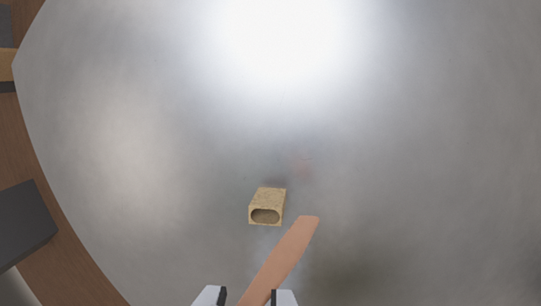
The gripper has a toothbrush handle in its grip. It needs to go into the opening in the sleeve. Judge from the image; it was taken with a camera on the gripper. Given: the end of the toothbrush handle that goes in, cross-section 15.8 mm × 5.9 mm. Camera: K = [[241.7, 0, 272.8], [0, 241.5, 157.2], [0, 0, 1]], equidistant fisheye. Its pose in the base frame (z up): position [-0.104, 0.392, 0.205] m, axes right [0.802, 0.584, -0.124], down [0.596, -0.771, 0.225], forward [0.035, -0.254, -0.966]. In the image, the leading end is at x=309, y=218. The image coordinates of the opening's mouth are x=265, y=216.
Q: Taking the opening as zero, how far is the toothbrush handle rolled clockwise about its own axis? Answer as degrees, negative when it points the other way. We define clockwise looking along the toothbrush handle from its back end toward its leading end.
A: -4

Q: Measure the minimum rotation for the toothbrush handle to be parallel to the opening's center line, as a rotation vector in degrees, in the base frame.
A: [-1, 15, 0]

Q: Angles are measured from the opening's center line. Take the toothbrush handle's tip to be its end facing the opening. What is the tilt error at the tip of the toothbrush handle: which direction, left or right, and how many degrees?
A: Right, 13°

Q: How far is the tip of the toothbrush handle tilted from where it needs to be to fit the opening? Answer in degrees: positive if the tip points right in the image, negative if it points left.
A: +13°

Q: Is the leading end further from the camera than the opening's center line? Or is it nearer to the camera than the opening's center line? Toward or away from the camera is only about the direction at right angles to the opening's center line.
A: Nearer

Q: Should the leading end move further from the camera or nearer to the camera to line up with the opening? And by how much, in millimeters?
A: Further, 5.9 mm

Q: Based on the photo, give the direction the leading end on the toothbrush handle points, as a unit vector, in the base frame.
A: [0.26, 0.02, -0.97]

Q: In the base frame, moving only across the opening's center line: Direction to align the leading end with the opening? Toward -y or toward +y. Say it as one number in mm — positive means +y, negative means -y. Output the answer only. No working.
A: -21.4

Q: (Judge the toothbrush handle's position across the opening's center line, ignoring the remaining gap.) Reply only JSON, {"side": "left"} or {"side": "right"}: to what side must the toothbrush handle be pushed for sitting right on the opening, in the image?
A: {"side": "left"}

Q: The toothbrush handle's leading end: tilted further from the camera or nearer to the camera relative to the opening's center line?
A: Further

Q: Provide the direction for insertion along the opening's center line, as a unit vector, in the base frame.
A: [0.00, 0.00, -1.00]

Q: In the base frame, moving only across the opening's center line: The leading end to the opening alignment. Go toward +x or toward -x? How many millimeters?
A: -x, 26.1 mm
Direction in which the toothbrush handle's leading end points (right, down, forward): [0.34, -0.08, 0.94]
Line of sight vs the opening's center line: 28°
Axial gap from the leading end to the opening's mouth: 2.7 mm
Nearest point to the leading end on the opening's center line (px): x=264, y=218
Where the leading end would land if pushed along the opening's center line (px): x=309, y=216
